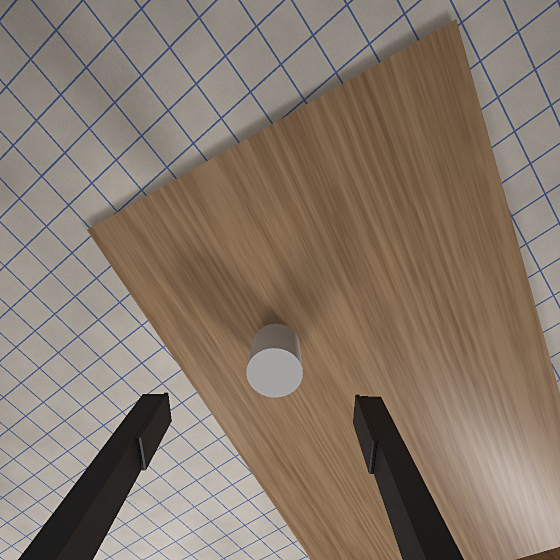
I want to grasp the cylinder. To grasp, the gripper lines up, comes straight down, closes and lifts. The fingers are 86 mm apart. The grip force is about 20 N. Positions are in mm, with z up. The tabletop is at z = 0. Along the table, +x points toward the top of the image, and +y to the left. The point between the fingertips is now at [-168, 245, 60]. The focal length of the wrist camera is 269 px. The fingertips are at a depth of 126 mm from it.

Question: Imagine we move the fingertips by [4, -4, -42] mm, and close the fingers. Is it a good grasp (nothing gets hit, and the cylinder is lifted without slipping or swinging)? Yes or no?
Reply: Yes

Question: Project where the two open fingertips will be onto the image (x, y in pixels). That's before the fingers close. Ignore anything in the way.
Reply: [203, 351] and [342, 353]

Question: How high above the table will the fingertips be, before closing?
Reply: 17 mm

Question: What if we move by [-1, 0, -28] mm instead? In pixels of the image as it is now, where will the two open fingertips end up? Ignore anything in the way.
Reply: [190, 373] and [341, 374]

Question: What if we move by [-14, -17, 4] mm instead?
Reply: [205, 438] and [390, 440]
